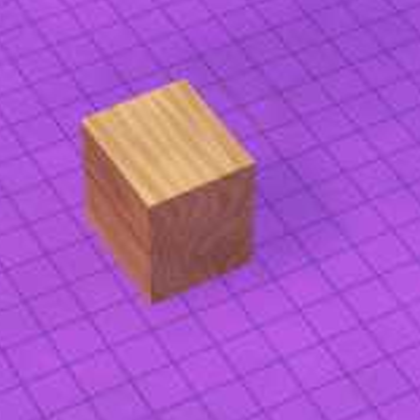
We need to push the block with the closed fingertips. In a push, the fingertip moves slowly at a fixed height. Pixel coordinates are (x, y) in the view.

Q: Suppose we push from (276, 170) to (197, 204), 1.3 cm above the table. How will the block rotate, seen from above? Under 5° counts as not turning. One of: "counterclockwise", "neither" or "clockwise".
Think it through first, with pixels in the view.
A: In the view, it goes mostly left.
The center of mass is at (167, 191). Projected to the push's height, it's at (168, 216).
The push's line passes through the center of mass.
Pushing left, through the center of mass, slides it with almost no turn.
Answer: neither
